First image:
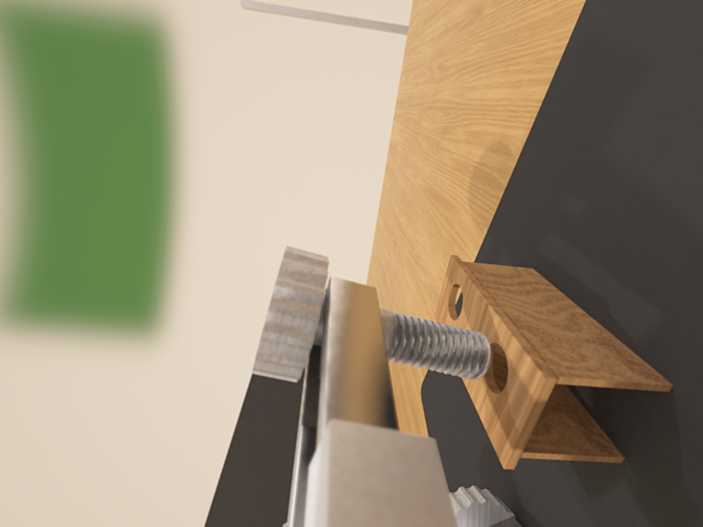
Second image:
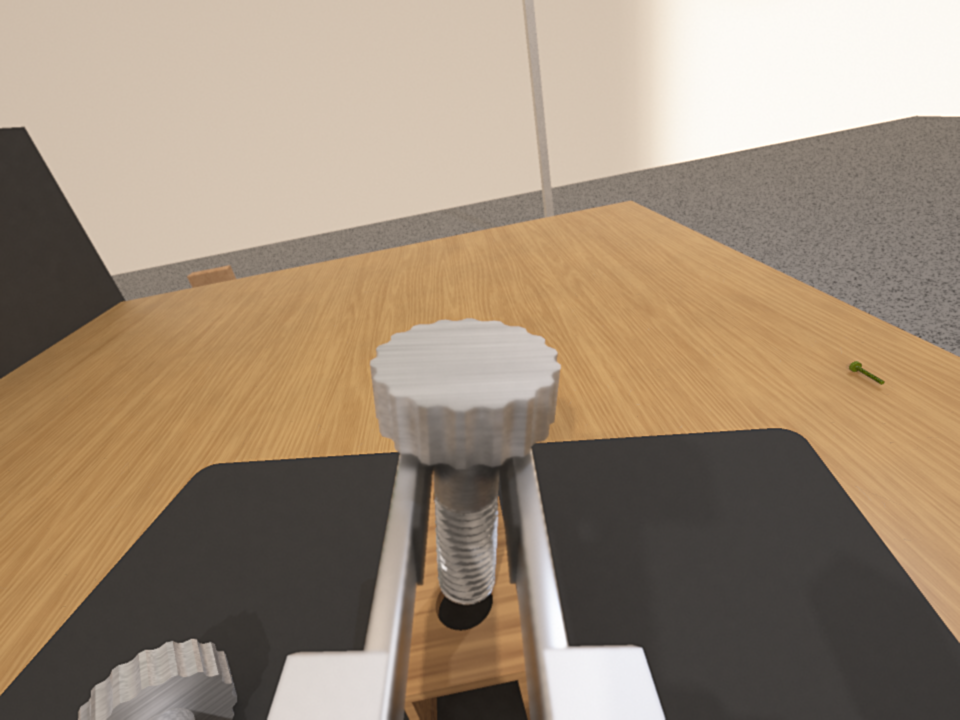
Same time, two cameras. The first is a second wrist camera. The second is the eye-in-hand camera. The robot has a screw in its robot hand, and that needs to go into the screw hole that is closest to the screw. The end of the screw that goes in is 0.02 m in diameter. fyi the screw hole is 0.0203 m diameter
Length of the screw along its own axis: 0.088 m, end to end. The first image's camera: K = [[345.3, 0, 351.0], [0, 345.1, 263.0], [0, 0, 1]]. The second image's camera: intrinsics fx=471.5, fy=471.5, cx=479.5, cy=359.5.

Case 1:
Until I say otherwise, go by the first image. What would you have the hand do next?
Tilt the screw's tail end 8° down in the image and 7° away from the camera, pivoting on its tip. Move the screw 4.0 mm down in the image and 1.3 mm towards the camera. Then guide it straight in.
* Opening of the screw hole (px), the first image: (494,367)
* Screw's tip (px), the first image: (478,356)
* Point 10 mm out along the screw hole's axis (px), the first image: (471,366)
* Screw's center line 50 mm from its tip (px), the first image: (365,329)
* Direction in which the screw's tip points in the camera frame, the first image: [0.95, 0.26, 0.17]
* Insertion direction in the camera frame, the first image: [0.99, 0.10, 0.09]
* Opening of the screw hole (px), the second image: (464,601)
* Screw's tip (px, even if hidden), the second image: (466,579)
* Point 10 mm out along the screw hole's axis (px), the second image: (458,583)
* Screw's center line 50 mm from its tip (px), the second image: (466,469)
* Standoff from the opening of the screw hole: 6.5 mm
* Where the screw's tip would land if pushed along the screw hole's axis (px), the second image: (470,591)
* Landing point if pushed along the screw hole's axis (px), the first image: (492,357)
